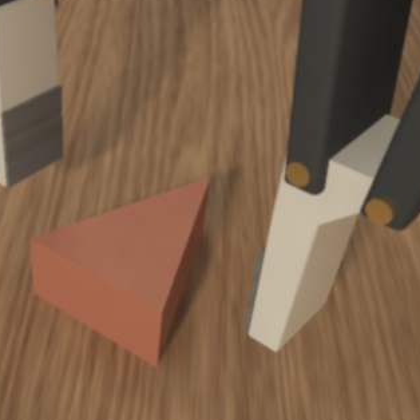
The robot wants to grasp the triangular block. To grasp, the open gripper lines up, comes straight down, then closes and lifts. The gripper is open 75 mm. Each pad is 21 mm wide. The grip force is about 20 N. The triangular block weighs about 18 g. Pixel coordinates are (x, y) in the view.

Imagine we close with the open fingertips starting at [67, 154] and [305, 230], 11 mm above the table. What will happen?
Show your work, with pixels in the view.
Way in: clear.
The fingers overlap it by 8 mm from their tips.
Width at the pads: 7 mm
Once gripped, the pads press on it about 20° from head-on.
Weight: about 18 g
Center of mass: [134, 265], 29 mm horizontally from the middle of where it's gripped
The pads can hold that.
Answer: It's held firmly, and lifts cleanly.
